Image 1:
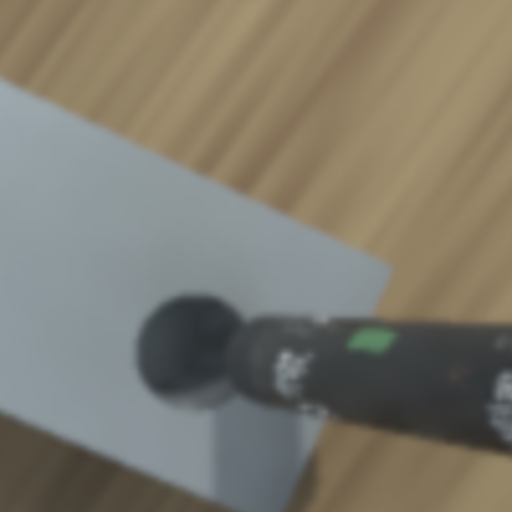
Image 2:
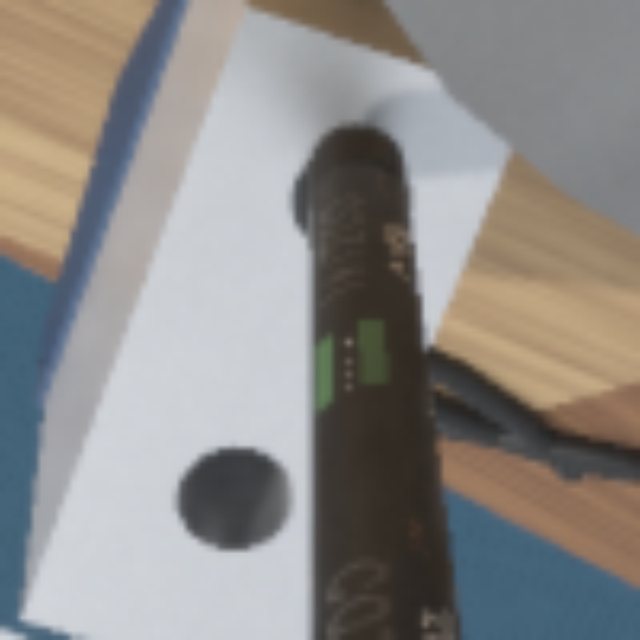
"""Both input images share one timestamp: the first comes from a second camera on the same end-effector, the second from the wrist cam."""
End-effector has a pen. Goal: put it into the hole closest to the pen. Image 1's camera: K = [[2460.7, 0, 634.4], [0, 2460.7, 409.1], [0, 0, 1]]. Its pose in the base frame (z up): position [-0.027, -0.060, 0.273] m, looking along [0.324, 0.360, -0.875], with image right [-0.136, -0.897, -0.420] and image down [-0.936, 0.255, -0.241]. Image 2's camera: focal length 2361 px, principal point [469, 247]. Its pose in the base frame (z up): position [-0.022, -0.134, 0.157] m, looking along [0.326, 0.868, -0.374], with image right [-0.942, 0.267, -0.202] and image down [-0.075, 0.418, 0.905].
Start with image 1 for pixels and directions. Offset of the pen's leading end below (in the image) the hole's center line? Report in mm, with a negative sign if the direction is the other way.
0

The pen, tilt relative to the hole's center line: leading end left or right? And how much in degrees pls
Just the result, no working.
0°

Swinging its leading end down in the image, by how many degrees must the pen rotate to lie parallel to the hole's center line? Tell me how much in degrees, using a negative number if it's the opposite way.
-3

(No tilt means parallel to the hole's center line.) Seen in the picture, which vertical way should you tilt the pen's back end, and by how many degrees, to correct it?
Down, 3°

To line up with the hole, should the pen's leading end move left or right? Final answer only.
Left

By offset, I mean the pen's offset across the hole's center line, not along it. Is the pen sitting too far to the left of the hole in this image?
No
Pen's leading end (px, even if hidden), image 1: [268, 360]
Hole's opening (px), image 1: [195, 352]
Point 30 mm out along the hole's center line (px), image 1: [251, 376]
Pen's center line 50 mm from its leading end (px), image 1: [388, 375]
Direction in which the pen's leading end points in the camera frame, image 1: [-0.35, -0.04, 0.94]
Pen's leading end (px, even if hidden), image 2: [356, 165]
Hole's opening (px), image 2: [352, 200]
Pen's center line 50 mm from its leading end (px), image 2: [369, 365]
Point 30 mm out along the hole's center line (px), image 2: [375, 308]
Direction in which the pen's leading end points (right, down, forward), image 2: [-0.07, -0.36, 0.93]
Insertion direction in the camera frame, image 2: [-0.12, -0.36, 0.93]
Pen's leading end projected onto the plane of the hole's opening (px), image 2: [351, 142]
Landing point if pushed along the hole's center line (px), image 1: [254, 355]

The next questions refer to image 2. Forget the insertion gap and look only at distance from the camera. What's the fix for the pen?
Move it away from the camera.

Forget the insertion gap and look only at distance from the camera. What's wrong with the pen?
Too close to the camera.
